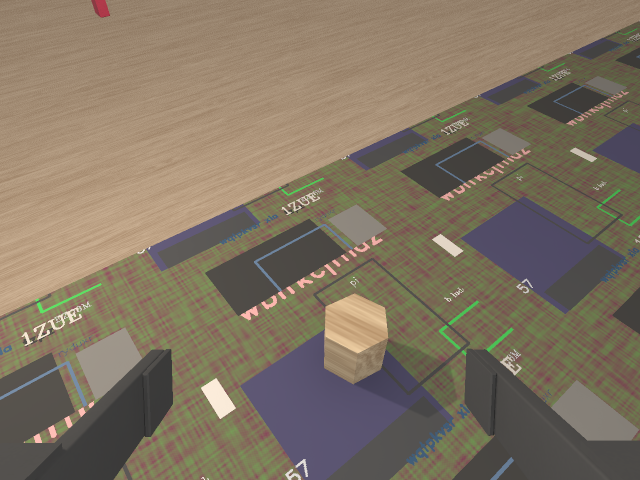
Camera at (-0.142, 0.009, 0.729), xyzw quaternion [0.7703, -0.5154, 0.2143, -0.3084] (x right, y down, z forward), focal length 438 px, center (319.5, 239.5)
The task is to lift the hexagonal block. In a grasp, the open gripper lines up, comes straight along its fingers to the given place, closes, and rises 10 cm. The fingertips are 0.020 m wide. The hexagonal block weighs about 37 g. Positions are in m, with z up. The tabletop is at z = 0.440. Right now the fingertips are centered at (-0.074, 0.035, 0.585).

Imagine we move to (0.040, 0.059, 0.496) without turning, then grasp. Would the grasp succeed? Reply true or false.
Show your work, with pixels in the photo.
Open fingertips: (273, 280) and (424, 280)
Their height above the table: 0.056 m
Way in: clear.
Between the pads: nothing. They close 0.008 m to the side of it.
Answer: false
